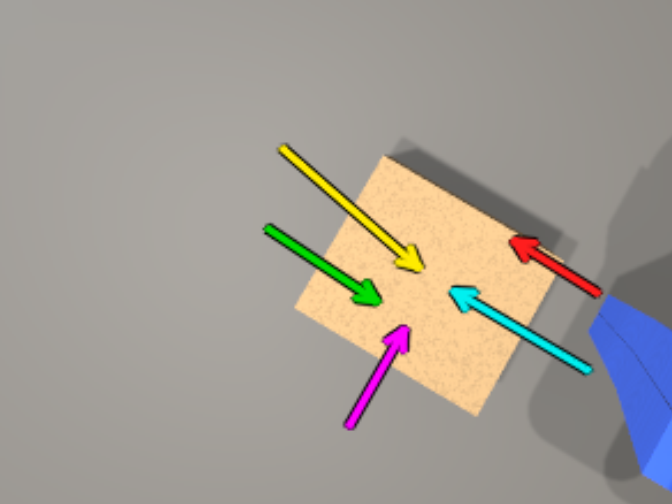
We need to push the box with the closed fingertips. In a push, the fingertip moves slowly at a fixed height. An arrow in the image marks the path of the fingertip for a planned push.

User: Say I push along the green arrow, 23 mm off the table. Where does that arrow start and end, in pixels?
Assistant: From (268, 228) to (376, 300)

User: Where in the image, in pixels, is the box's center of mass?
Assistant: (429, 275)

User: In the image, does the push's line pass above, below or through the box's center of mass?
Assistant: Below it

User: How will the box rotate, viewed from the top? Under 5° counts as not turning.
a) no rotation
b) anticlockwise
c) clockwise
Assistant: b
